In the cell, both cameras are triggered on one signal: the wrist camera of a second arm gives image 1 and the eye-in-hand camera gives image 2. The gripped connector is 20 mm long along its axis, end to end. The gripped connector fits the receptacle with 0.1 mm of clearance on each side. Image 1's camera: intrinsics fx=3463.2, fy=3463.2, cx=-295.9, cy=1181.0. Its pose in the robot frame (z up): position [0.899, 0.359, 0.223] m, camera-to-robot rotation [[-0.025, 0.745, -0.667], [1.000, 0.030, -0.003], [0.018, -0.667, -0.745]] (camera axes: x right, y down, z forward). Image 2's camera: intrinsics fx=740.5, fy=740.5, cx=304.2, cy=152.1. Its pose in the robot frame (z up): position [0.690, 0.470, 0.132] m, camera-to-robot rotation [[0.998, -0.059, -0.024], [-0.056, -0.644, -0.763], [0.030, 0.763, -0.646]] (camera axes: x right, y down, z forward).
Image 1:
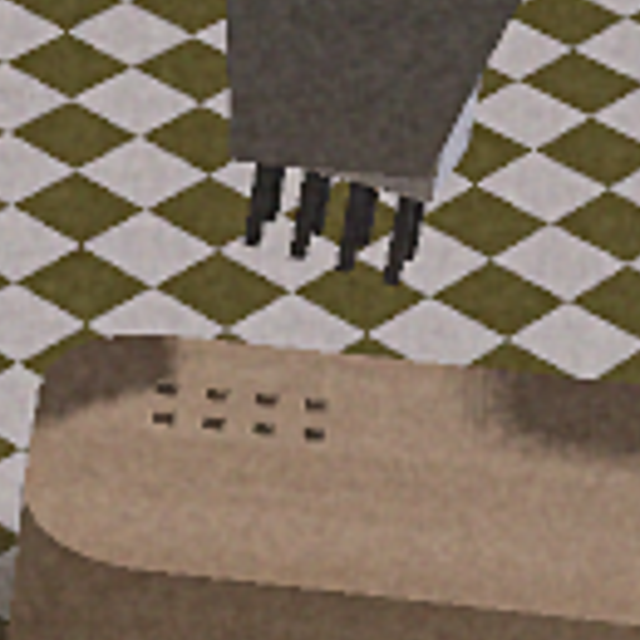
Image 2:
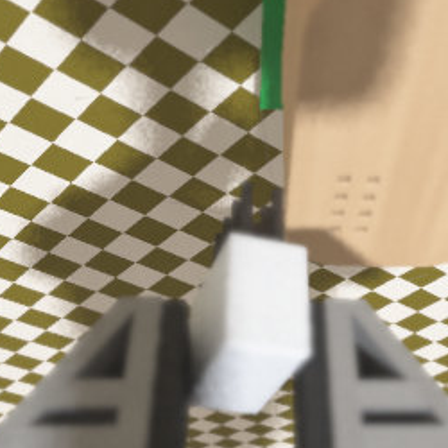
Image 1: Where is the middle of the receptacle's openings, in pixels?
[238, 410]
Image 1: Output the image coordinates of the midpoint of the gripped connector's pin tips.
[329, 249]
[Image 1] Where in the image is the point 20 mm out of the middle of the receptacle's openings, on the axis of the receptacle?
[278, 159]
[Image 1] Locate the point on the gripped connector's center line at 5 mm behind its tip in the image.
[340, 188]
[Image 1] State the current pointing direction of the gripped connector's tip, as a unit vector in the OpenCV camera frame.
[-0.02, 0.67, 0.75]
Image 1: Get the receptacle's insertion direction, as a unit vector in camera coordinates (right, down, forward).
[-0.02, 0.67, 0.75]
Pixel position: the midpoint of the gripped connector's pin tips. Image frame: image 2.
[247, 214]
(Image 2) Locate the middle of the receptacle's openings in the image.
[352, 206]
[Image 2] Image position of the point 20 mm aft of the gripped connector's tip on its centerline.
[243, 381]
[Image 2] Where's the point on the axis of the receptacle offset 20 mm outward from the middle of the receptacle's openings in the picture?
[365, 355]
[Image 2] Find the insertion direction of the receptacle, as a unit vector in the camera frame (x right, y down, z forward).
[-0.03, -0.76, 0.65]
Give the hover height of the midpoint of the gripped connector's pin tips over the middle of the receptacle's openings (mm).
5.2 mm
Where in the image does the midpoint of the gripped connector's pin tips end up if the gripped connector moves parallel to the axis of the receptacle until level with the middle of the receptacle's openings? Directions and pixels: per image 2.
[248, 178]
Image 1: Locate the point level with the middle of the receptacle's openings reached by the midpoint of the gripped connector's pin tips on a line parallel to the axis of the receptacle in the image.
[318, 311]
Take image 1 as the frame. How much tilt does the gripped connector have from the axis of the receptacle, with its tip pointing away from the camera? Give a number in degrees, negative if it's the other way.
0
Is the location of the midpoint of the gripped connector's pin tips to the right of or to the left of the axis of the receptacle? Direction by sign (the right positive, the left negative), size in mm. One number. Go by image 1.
4.5
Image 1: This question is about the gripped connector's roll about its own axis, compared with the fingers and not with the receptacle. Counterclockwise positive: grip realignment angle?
+17°
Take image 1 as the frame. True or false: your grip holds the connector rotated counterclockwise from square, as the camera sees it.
False
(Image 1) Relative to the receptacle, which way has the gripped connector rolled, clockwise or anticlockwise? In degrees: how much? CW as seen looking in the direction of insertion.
Clockwise, 17°
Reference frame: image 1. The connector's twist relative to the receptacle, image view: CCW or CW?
CW
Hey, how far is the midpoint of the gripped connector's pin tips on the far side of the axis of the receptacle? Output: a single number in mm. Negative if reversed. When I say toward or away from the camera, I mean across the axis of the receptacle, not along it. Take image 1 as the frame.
13.5
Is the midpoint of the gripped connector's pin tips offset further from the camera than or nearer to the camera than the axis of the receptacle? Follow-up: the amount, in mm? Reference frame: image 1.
Further, 13.5 mm
